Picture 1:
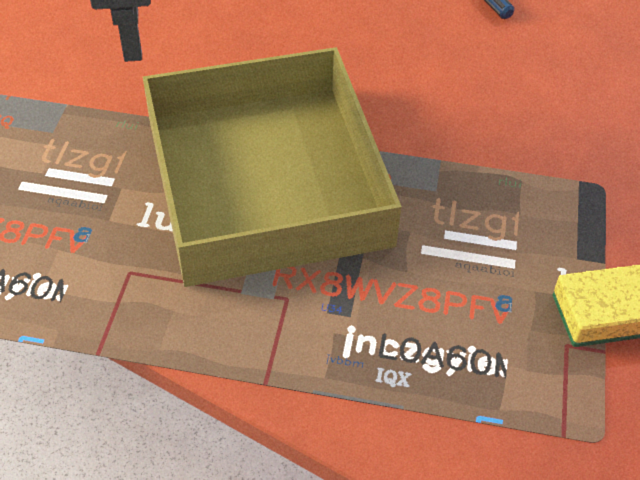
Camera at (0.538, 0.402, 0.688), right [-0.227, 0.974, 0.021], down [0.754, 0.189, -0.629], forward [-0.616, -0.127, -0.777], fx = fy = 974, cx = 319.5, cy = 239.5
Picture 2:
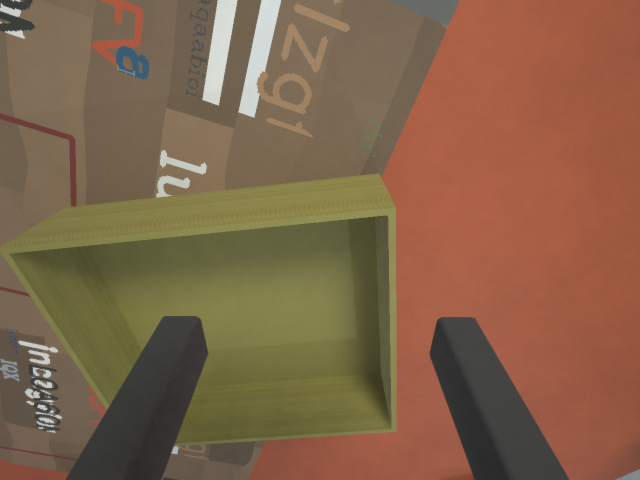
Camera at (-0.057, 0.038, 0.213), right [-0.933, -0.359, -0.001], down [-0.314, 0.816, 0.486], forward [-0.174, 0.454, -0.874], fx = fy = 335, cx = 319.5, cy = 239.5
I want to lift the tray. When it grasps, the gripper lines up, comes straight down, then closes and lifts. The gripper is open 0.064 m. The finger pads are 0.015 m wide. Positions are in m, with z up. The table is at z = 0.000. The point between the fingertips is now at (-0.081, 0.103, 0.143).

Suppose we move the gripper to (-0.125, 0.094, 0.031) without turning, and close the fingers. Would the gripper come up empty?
Yes

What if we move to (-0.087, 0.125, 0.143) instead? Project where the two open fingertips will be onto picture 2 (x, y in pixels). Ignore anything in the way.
(208, 387) and (411, 387)

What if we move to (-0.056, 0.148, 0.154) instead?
(81, 441) and (294, 442)
